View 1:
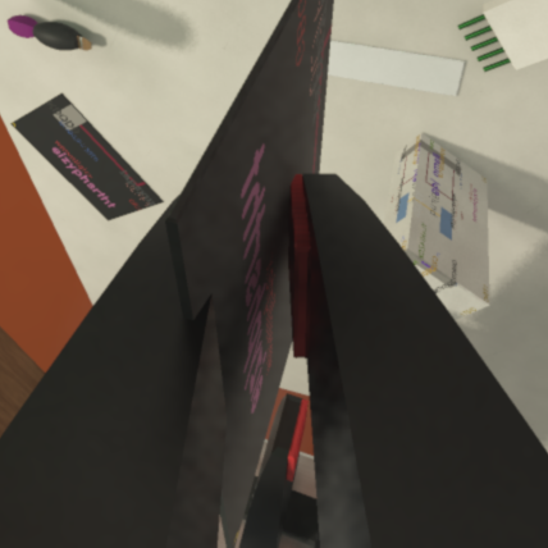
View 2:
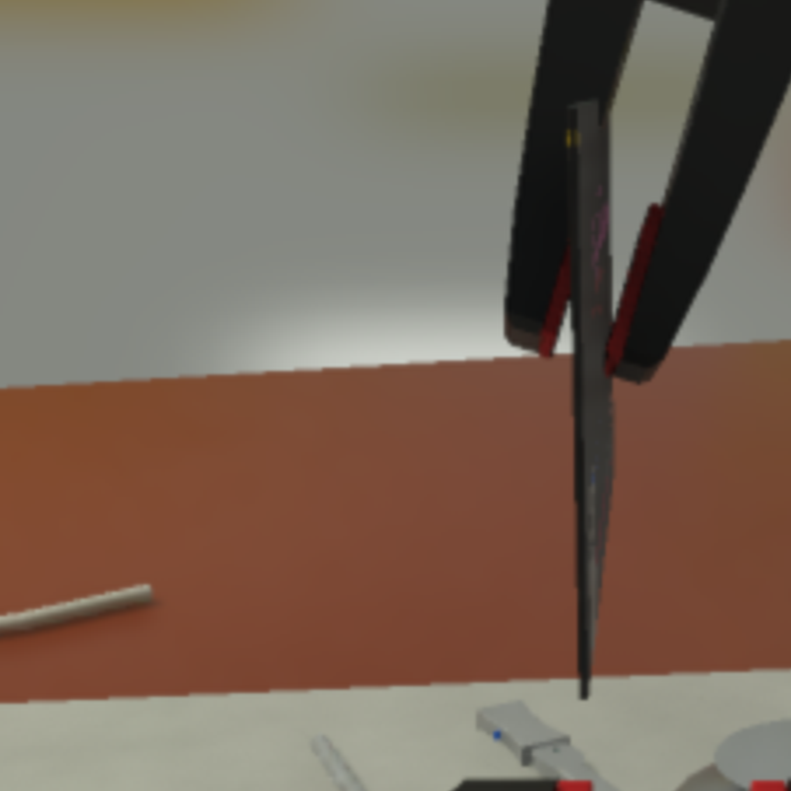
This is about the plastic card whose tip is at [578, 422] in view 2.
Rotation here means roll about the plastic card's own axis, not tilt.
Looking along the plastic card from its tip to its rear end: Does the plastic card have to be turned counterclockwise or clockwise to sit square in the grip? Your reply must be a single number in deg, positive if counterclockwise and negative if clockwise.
-17
